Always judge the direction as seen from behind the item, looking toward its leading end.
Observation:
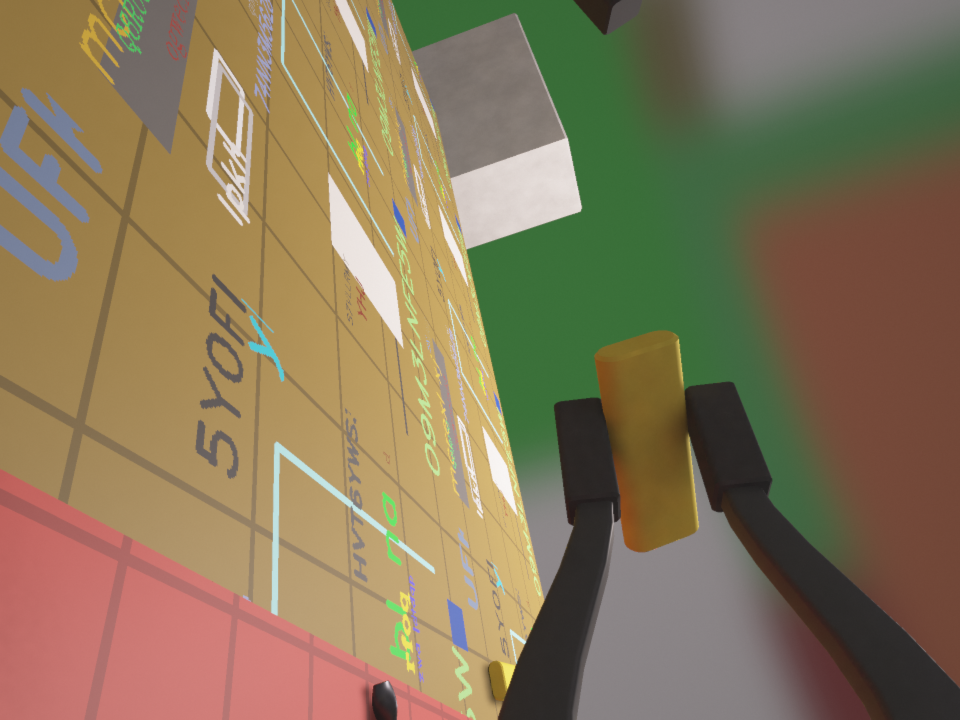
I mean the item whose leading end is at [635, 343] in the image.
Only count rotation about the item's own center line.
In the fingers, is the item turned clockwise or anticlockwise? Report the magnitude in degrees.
19° clockwise

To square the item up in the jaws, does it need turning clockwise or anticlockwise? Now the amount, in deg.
19° anticlockwise

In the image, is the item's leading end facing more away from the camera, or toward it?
Toward
